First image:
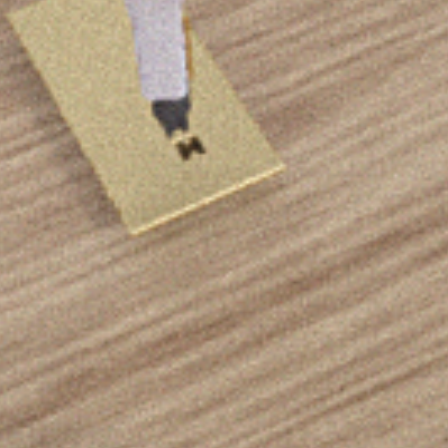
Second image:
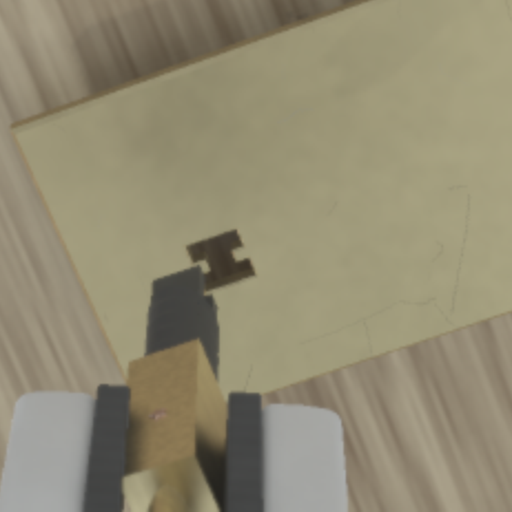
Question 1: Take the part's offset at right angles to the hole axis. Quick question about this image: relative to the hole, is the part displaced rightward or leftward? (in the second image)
It's displaced leftward.
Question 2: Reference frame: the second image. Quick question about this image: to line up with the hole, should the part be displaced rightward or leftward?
It should be displaced rightward.
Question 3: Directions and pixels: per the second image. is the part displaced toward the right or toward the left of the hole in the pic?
toward the left
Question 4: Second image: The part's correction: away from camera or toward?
Away from the camera.
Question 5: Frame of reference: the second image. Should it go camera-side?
No.
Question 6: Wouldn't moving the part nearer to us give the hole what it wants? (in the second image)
No
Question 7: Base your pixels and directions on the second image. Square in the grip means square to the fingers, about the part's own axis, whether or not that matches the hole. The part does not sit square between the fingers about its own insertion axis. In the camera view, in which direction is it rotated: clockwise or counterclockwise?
Counterclockwise
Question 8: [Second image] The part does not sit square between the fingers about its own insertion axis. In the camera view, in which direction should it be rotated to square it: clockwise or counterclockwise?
Clockwise
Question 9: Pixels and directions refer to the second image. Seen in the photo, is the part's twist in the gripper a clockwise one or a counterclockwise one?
It's a counterclockwise twist.
